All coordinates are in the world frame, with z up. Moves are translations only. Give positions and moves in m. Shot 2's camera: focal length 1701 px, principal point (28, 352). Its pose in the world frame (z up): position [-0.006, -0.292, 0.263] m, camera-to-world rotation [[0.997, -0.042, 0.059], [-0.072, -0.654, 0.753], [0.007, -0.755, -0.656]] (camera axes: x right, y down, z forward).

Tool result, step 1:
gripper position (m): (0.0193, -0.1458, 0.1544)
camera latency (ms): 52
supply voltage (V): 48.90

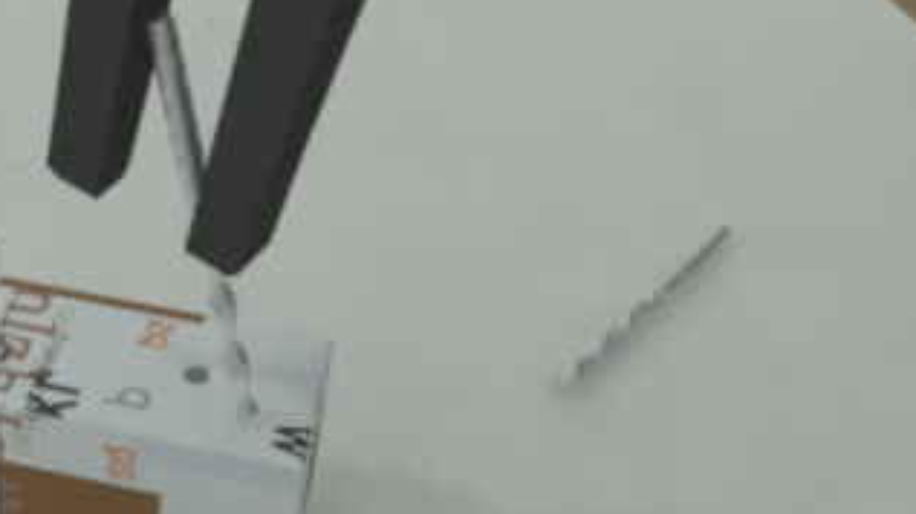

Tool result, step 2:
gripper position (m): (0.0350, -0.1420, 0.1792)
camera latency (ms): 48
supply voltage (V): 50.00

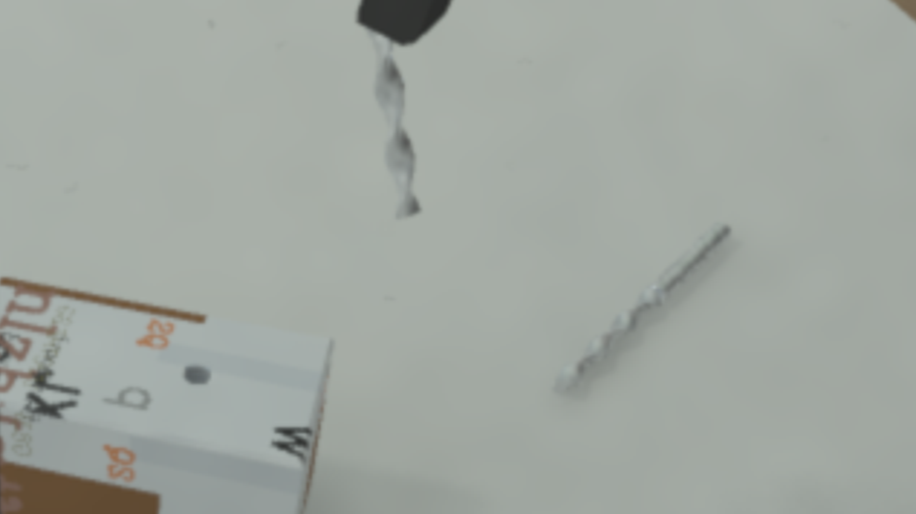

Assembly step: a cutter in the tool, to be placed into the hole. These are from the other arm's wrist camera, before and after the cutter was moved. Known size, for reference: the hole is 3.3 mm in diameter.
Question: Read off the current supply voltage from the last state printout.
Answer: 50.00 V
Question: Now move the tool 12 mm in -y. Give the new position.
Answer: (0.0350, -0.1540, 0.1792)
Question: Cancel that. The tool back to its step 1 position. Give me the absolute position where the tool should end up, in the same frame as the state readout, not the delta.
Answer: (0.0193, -0.1458, 0.1544)
